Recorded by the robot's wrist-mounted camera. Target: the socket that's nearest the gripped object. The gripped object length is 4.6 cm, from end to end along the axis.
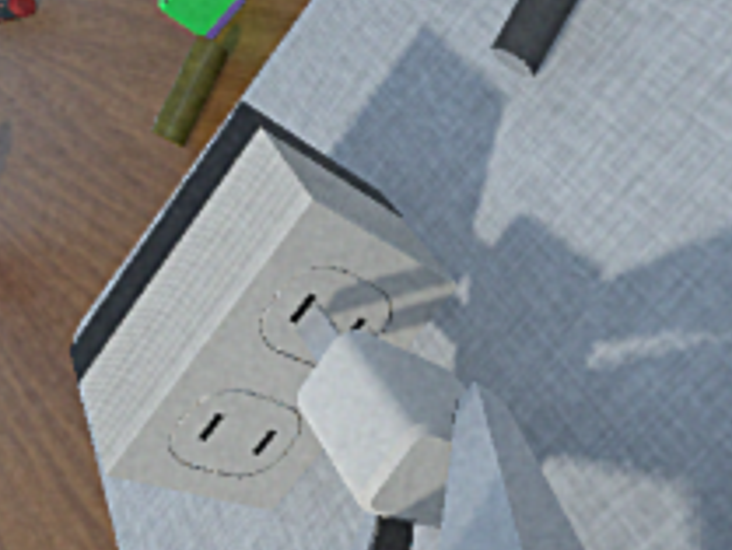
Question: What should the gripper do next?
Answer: Swing the gripped object's tail end 2.7° left and 3.4° farther from the camera, pivoting on its tip. Then push it straight in.
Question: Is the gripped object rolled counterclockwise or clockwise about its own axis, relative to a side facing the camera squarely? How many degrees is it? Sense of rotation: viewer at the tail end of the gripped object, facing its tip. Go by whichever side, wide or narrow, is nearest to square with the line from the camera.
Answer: counterclockwise, 24.6°
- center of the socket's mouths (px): [329, 320]
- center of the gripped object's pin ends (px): [334, 329]
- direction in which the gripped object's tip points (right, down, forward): [-0.50, -0.57, 0.65]
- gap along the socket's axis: 3 mm
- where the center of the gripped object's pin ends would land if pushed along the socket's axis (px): [329, 320]
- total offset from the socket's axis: 0 mm
